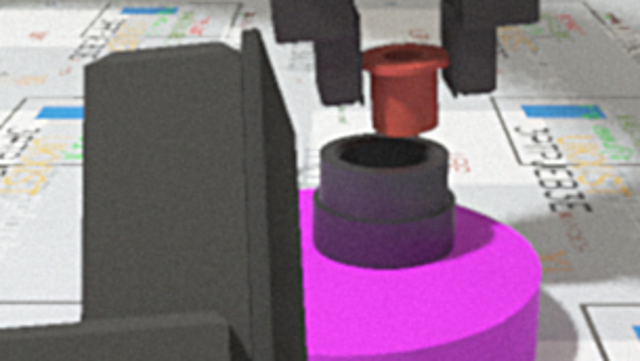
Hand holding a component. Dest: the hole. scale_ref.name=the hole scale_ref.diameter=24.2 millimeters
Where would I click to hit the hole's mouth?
(384, 151)
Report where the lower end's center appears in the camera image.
(405, 124)
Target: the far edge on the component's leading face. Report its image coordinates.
(405, 113)
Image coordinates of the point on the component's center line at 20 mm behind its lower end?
(402, 55)
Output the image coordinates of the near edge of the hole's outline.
(383, 166)
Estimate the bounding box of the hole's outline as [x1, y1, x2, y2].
[339, 138, 428, 166]
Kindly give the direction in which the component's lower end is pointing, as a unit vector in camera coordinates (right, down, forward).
[0.07, 0.93, 0.36]
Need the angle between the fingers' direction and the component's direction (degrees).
0°
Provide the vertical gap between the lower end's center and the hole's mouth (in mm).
4 mm
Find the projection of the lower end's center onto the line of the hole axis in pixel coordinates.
(384, 137)
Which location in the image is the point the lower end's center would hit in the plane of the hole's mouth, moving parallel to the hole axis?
(404, 138)
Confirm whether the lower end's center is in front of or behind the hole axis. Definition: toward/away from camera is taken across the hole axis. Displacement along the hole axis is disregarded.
Behind
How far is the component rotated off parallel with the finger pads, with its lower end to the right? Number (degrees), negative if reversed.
0
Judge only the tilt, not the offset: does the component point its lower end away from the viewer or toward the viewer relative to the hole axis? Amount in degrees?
Away, 2°
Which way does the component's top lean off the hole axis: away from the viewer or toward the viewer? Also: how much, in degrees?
Toward, 2°
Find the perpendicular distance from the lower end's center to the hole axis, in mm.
13 mm
